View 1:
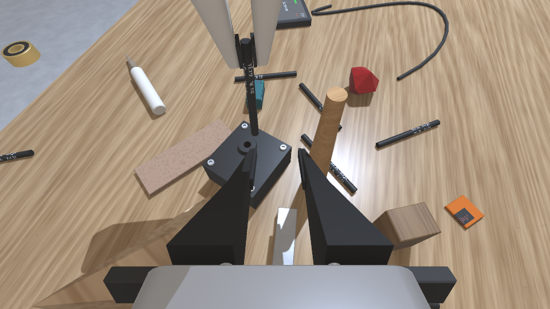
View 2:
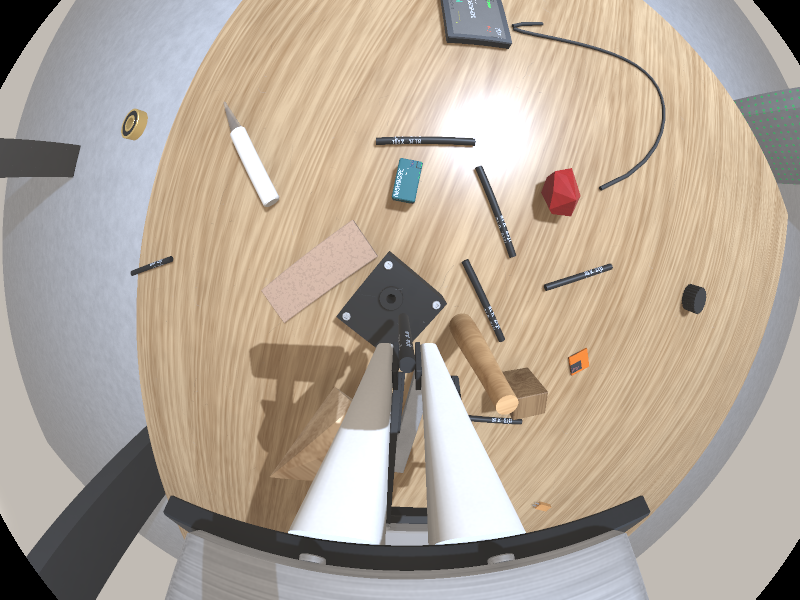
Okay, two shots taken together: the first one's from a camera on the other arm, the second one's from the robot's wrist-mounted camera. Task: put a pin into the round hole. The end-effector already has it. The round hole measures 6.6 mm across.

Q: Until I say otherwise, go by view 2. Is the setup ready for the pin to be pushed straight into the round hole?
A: Not yet. Tilt the pin's back end 5 degrees toward the bottom of the picture, pivoting on its tip. Shift the pin 8.2 mm to the left and 6.0 mm toward the top of the picture. Then slide it straight in.
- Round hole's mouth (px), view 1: (247, 144)
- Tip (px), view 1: (255, 133)
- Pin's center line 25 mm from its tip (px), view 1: (252, 109)
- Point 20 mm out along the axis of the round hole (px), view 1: (244, 130)
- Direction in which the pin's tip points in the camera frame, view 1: [0.00, 0.60, 0.80]
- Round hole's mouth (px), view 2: (391, 298)
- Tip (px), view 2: (403, 317)
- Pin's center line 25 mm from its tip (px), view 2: (404, 328)
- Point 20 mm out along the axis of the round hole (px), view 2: (389, 306)
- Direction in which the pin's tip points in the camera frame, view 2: [-0.03, -0.16, 0.99]
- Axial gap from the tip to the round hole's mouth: 23.3 mm
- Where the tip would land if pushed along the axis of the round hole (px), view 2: (403, 307)
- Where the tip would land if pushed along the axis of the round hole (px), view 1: (257, 149)

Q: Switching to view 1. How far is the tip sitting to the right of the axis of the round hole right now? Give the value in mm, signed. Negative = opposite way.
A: 7.7

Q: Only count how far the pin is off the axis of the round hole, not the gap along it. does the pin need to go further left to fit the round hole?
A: yes
